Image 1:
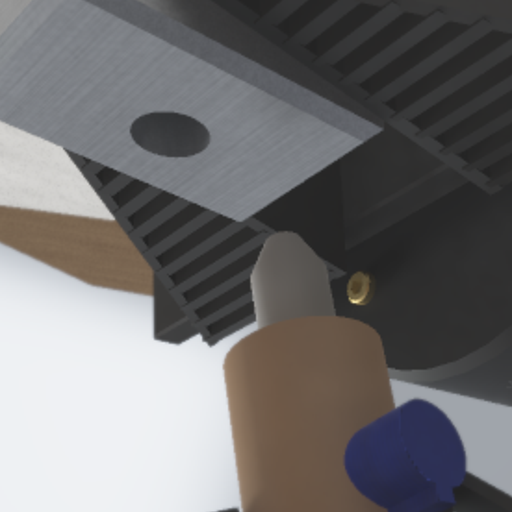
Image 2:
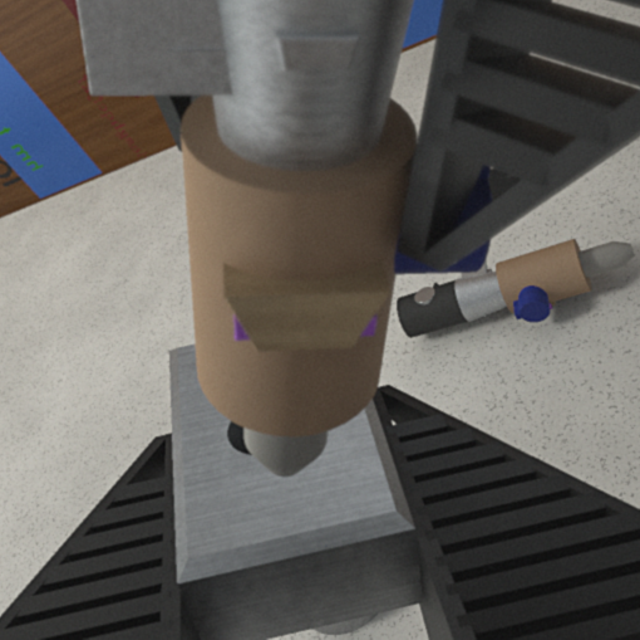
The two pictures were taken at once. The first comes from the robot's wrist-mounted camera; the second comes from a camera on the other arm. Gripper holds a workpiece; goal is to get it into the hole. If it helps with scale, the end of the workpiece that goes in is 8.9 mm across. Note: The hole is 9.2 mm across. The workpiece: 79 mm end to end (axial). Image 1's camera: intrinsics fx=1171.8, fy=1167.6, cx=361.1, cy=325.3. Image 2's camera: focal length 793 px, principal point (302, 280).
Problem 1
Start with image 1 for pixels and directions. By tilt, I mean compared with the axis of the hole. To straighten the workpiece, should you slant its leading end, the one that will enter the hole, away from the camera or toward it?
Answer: toward
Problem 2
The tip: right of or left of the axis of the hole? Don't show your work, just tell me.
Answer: Right
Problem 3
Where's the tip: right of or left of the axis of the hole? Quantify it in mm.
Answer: 14 mm right
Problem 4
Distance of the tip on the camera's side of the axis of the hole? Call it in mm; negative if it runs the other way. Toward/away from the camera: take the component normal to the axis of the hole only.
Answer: -6
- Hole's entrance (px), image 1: (170, 135)
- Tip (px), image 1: (282, 241)
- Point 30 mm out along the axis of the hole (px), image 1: (145, 373)
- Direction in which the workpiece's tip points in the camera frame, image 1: [-0.17, -0.86, 0.49]
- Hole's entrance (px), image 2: (261, 428)
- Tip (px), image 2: (284, 460)
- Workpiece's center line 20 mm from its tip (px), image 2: (290, 331)
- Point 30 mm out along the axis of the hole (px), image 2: (212, 241)
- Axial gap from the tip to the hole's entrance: 10 mm
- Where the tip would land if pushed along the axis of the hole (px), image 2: (297, 514)
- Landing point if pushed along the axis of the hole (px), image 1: (286, 173)
